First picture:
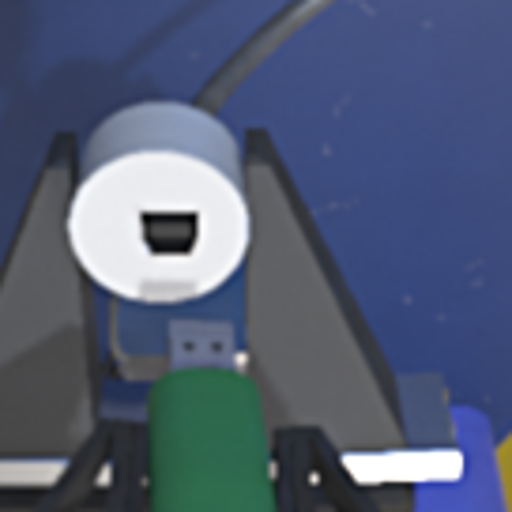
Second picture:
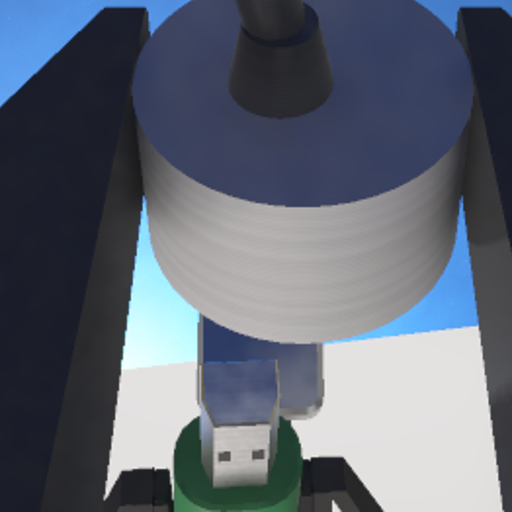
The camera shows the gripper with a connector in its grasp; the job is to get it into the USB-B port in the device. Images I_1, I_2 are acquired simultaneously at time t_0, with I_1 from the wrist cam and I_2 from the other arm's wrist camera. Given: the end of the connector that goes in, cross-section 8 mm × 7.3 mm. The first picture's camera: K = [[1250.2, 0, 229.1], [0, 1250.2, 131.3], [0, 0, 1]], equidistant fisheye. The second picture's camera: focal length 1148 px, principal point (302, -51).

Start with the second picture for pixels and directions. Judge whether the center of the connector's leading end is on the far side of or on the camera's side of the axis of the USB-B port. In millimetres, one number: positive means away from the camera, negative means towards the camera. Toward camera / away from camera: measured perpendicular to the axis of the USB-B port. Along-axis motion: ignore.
+1.8
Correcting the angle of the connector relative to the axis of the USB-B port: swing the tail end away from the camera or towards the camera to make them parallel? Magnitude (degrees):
0°
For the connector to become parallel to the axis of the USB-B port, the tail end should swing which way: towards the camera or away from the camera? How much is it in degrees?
0°
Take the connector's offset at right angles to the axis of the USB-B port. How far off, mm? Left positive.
4.5 mm
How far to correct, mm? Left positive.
-4.5 mm
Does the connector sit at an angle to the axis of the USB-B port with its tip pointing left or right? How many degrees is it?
3° right
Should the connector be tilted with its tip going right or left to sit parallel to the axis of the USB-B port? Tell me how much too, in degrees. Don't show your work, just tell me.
3° left
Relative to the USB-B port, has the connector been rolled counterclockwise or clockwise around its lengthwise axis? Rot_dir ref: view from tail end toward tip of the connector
Clockwise
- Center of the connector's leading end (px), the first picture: (198, 342)
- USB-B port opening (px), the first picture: (170, 233)
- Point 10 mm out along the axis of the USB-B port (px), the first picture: (168, 271)
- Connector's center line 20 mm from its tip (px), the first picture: (206, 445)
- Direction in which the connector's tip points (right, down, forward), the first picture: [-0.07, -0.47, 0.88]
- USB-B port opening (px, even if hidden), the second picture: (283, 217)
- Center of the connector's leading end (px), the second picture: (240, 391)
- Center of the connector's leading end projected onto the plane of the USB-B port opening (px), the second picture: (230, 203)
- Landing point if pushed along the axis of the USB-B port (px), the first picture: (200, 224)
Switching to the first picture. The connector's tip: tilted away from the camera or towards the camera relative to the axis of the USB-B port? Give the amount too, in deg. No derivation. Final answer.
0°
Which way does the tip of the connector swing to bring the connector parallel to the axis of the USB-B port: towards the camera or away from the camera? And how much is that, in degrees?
0°
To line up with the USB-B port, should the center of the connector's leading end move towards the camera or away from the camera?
Away
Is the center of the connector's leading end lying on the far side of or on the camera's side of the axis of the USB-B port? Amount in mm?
1.8 mm to the camera's side
